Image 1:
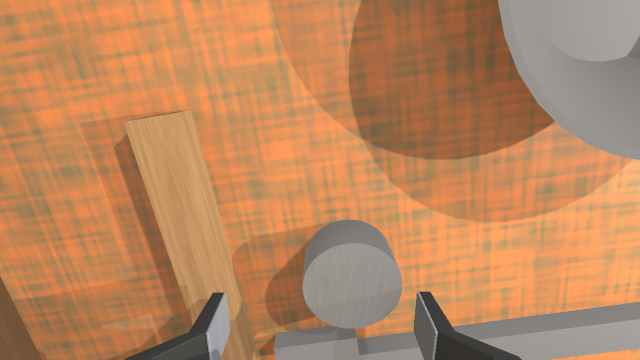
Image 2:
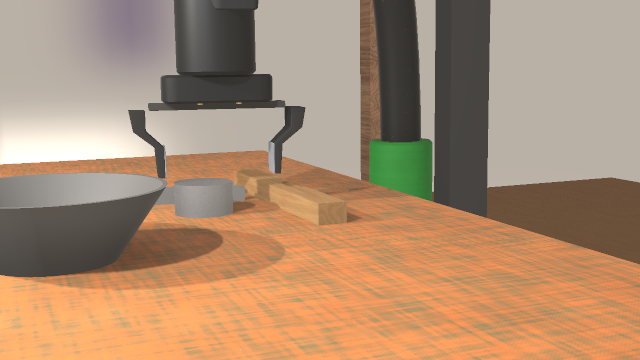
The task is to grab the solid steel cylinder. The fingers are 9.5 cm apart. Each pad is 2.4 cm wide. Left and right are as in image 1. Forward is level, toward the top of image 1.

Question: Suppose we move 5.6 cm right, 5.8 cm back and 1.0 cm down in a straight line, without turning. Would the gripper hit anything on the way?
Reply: No.
